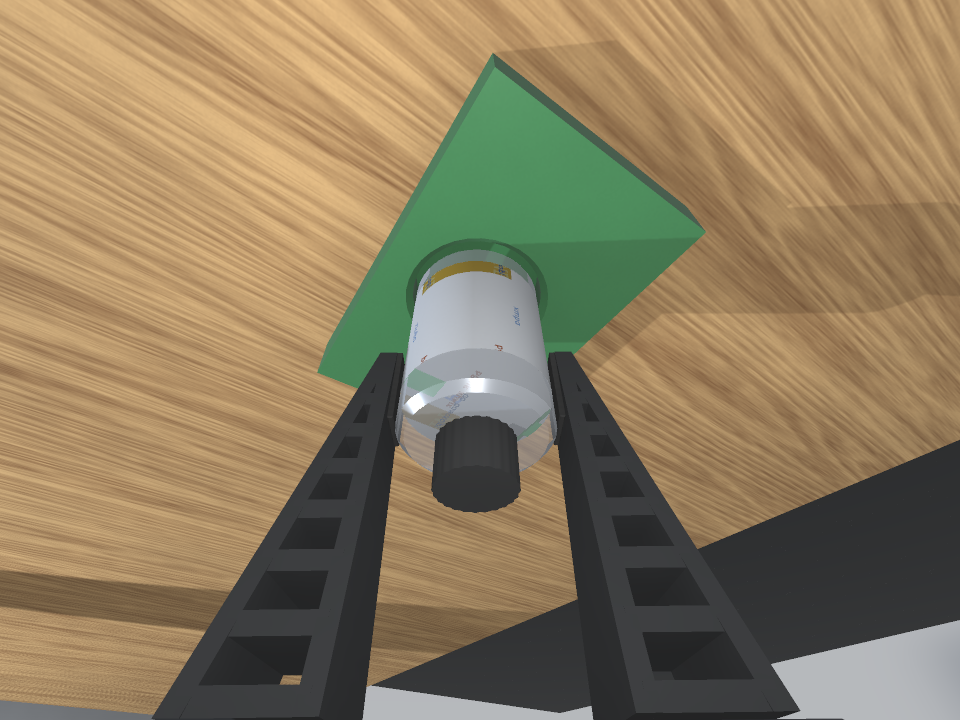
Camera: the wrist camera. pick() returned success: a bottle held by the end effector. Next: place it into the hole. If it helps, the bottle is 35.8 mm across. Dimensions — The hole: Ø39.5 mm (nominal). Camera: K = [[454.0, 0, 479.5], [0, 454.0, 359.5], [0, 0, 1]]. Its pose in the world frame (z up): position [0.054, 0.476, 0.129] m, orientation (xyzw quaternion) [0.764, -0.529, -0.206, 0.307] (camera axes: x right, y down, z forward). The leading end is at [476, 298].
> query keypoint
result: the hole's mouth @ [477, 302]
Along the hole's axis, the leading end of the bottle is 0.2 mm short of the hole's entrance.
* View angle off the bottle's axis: 36°

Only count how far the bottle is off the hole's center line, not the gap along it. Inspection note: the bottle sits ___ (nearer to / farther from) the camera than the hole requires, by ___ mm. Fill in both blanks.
Nearer to, 1.6 mm

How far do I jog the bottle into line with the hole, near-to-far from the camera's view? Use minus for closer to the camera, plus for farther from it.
+1.6 mm

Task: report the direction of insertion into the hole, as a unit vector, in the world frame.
[0.00, 0.00, -1.00]

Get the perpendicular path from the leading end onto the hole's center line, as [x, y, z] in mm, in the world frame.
[-1.5, -0.7, 0.0]

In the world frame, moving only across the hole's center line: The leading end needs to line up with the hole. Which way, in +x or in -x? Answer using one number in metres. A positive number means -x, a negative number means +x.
0.0015
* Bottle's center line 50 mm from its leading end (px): [476, 429]
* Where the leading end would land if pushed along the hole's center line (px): [476, 298]
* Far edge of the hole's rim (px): [477, 350]

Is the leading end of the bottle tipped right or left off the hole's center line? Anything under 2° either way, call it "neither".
neither
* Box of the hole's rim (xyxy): [412, 245, 541, 350]
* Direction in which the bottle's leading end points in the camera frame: [0.00, -0.69, 0.73]
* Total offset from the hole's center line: 0.0017 m
